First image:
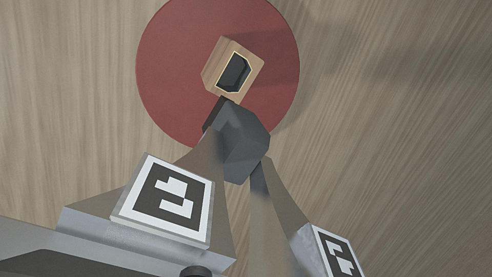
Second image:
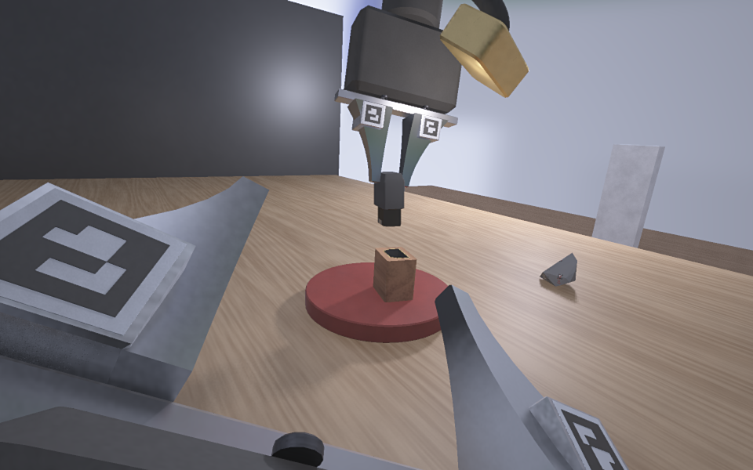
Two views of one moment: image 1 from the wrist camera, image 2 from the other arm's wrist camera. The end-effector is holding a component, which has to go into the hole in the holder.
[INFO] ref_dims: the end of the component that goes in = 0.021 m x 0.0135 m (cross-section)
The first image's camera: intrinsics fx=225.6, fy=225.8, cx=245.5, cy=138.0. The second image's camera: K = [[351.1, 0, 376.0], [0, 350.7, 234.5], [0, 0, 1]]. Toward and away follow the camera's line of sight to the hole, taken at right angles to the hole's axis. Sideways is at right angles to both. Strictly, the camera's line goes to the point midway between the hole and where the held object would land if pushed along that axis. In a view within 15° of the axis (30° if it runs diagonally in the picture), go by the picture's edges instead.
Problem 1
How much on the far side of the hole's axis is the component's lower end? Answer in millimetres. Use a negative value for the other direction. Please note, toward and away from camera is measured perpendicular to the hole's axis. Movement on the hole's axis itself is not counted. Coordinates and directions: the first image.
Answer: 9.5
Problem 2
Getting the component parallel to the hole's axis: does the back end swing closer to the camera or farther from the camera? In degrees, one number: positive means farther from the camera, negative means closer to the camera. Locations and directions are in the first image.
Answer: -4
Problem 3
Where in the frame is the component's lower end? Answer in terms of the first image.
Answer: [221, 116]
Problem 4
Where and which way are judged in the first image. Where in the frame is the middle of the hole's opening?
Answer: [235, 75]
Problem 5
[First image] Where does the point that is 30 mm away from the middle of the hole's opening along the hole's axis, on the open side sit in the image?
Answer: [248, 90]
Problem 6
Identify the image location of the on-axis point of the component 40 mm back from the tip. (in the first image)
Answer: [241, 160]
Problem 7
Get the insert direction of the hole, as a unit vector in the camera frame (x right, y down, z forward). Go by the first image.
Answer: [-0.26, -0.47, 0.84]
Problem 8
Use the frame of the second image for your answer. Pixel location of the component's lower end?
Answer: [388, 224]
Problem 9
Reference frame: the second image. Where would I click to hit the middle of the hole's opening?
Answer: [395, 253]
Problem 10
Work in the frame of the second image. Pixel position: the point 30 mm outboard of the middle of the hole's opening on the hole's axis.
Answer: [398, 215]
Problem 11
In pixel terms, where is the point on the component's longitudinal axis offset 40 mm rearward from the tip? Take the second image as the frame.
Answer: [388, 174]
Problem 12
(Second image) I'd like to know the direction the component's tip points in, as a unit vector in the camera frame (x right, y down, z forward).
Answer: [0.00, 0.97, 0.25]
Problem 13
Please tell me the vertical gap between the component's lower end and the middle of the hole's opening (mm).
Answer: 18.3 mm
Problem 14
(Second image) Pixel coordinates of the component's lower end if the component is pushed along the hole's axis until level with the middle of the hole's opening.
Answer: [387, 245]
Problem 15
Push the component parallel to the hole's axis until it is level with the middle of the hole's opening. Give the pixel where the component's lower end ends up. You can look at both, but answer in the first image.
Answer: [216, 104]
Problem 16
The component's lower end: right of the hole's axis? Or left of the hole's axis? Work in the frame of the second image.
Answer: left
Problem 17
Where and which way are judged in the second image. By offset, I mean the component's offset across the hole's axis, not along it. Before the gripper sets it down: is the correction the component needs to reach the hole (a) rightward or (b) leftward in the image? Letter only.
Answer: a
